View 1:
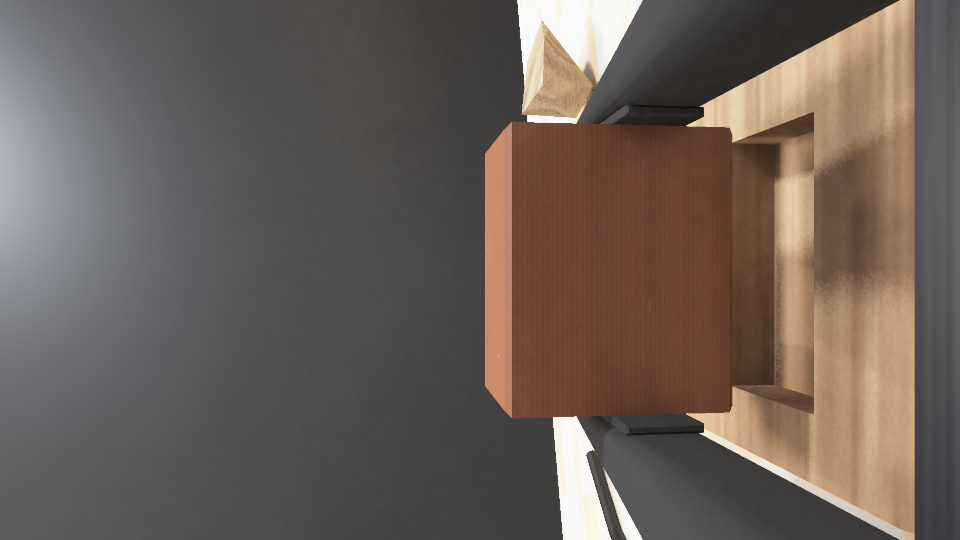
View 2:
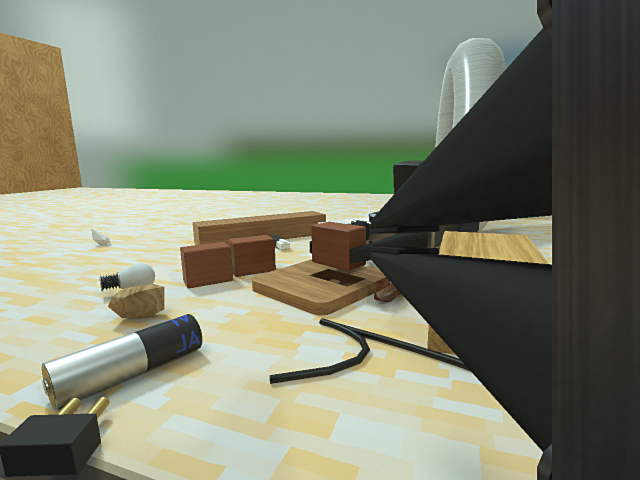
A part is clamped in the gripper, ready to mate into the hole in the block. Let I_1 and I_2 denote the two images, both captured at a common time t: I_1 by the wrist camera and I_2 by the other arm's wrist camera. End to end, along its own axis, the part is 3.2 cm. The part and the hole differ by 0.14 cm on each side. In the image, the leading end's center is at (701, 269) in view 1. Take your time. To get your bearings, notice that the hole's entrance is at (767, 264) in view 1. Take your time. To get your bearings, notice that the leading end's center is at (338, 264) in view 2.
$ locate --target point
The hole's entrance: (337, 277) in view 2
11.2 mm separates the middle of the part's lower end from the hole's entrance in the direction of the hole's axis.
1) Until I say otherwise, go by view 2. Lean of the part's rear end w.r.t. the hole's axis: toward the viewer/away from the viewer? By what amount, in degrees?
0°

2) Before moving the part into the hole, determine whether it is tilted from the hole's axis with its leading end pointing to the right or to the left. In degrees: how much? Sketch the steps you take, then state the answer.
Leading end at (338, 264)
30 mm back along its center line: (338, 228)
If it were straight, that would be at (338, 228)
The difference has a component of 0.0 px to the right
At about 1.24 px/mm, that's 0.0 / 1.24 = 0.0 mm
Its rear end leans asin(0.0 / 30) = 0° that way
=> 0°

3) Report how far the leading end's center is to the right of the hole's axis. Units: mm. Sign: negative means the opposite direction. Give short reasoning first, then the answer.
Leading end at (338, 264), hole at (337, 277)
Gap along the axis ≈ 11.2 mm
Pushed straight in, it lands at (338, 277)
Its miss has a component of 1.5 px to the right
Scale that way ≈ 1.21 px/mm
Offset = 1.5 / 1.21 = 1.2 mm
=> 1.2

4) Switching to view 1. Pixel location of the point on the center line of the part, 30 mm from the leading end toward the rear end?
(507, 270)

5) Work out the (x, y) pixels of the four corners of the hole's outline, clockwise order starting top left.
(729, 143), (814, 111), (814, 415), (729, 385)

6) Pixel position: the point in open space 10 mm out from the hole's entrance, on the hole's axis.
(706, 263)

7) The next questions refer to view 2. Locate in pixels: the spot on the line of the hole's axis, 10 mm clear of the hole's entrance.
(336, 265)

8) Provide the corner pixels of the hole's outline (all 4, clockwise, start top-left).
(308, 275), (328, 268), (366, 278), (347, 286)

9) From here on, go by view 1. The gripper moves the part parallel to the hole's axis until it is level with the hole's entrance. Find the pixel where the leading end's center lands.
(770, 269)

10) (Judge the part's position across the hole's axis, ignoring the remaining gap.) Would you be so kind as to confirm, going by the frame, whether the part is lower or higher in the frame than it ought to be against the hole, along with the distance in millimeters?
Lower, 0.9 mm

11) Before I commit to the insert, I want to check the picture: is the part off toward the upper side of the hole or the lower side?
It's off toward the lower side in the picture.
